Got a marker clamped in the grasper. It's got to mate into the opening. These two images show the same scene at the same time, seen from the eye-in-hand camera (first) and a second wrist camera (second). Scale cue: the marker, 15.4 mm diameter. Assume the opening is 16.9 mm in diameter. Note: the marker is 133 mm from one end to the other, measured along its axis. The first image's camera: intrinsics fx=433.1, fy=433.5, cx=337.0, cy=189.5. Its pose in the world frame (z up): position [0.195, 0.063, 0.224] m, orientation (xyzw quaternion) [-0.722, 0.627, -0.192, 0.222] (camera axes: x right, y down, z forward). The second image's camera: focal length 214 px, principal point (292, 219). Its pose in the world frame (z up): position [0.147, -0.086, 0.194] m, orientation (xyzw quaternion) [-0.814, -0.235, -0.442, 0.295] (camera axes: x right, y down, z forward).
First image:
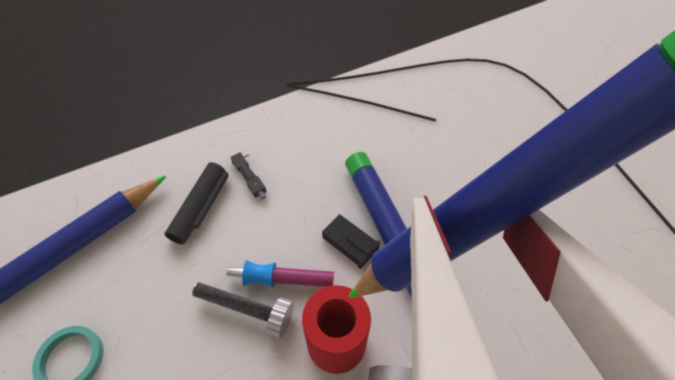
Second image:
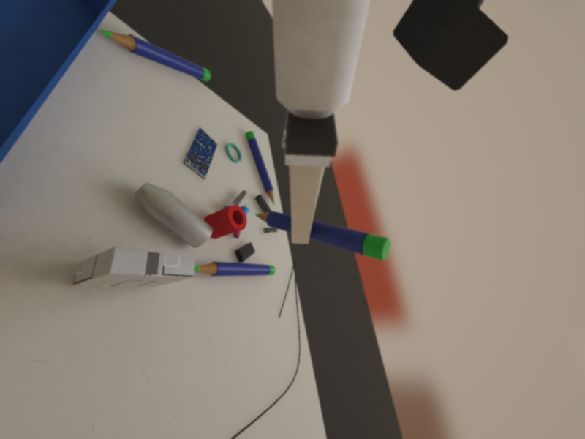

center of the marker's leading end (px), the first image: (350, 296)
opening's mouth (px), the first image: (336, 317)
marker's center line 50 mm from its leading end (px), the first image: (437, 238)
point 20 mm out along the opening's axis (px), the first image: (336, 301)
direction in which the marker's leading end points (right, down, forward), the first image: [-0.50, 0.52, 0.70]
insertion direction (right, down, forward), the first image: [0.00, 0.56, 0.83]
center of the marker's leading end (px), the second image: (255, 214)
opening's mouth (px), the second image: (238, 217)
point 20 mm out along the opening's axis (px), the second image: (251, 212)
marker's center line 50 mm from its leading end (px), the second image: (290, 223)
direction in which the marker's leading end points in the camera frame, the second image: [-0.74, -0.18, 0.65]
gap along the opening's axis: 26.3 mm
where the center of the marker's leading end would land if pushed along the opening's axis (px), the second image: (236, 221)
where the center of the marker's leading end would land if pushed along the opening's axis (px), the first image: (349, 317)

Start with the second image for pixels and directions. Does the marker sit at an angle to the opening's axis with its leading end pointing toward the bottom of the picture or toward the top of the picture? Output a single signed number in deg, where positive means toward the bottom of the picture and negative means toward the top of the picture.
-21

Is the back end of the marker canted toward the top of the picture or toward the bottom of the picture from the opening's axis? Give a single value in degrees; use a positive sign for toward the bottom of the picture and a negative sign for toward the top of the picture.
+21

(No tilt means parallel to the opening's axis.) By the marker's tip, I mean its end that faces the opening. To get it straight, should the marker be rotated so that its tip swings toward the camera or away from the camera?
Toward the camera

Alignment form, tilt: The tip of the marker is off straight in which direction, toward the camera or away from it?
The tip is off straight by 22° away from the camera.

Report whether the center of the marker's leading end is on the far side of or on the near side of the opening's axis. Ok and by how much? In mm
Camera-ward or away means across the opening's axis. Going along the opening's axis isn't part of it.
near side, 4.1 mm

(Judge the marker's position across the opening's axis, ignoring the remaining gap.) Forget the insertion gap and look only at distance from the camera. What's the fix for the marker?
Move it away from the camera.

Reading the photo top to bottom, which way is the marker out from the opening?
Toward the bottom

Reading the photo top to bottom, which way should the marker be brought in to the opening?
Toward the top

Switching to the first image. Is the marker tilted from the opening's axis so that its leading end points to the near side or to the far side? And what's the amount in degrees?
near side, 4°
